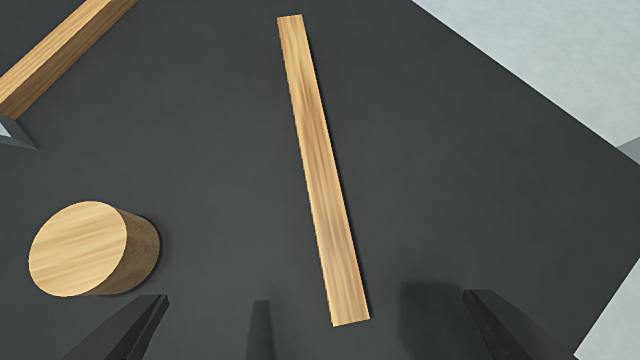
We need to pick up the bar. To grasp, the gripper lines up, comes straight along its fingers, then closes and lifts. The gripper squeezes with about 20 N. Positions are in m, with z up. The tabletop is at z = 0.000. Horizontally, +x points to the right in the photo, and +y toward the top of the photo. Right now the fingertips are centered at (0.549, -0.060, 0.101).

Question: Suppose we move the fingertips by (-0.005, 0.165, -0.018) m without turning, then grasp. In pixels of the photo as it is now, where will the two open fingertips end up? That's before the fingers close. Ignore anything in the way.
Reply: (225, 3) and (393, 3)

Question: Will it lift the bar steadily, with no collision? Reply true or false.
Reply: false

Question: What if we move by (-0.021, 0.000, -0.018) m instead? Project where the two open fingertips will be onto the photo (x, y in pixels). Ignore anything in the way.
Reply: (138, 296) and (391, 292)

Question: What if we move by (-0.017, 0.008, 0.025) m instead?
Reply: (67, 271) and (437, 266)

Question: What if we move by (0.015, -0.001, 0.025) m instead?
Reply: (179, 306) and (562, 299)

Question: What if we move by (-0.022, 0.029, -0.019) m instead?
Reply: (152, 225) and (382, 222)

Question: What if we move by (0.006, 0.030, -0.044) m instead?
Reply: (231, 234) and (425, 231)
